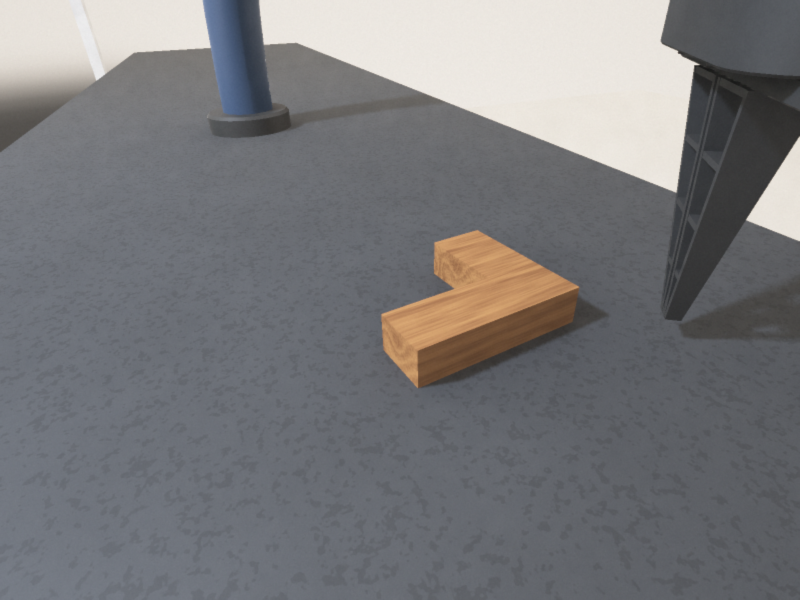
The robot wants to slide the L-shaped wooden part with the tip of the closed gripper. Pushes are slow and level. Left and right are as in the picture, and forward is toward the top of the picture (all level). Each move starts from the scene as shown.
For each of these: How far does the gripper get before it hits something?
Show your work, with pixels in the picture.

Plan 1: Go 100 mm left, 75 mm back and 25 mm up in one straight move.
Path of the gripper's tip: (670, 314) to (434, 415)
Height above the table: 11 mm to 36 mm
Nothing is in the way.
Answer: All the way

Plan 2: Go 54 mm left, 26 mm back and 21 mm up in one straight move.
Path of the gripper's tip: (670, 314) to (562, 311)
Height above the table: 11 mm to 32 mm
Nothing is in the way.
Answer: All the way

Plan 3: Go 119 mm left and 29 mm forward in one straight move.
Path of the gripper's tip: (670, 314) to (377, 284)
Height above the table: 11 mm to 11 mm
After 33 mm, a finger hits the L-shaped wooden part at (578, 287).
Answer: About 33 mm

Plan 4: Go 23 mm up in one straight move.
Path of the gripper's tip: (670, 314) to (687, 264)
Height above the table: 11 mm to 34 mm
Nothing is in the way.
Answer: All the way
